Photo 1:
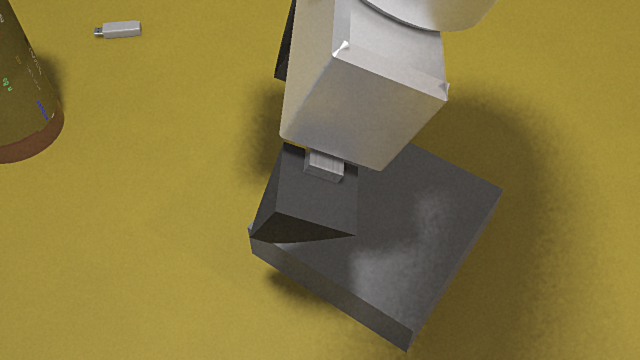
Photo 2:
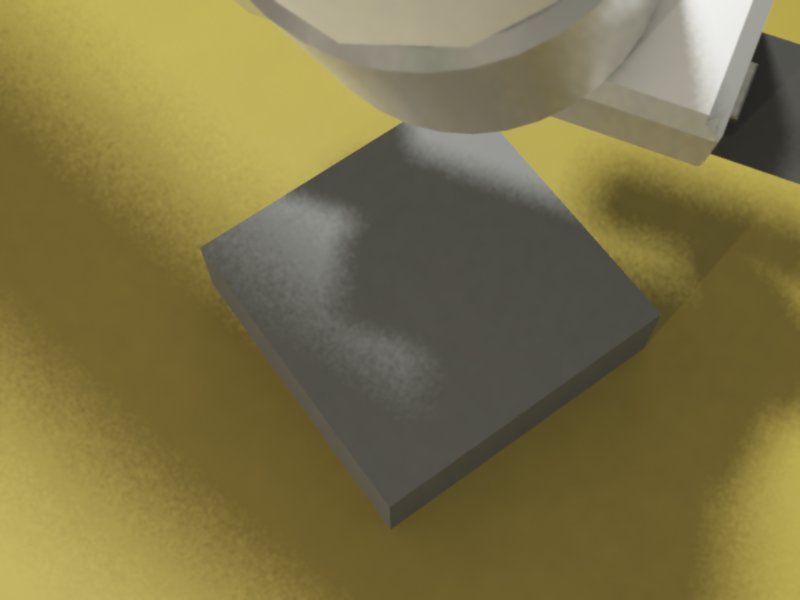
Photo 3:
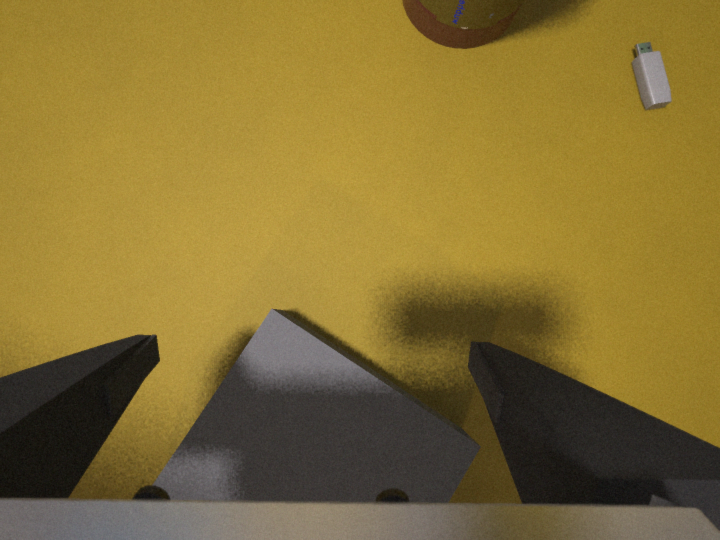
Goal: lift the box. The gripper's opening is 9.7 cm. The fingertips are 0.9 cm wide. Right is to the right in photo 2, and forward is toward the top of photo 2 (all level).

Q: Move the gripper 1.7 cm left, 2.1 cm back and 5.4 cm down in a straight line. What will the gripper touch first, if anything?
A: The box
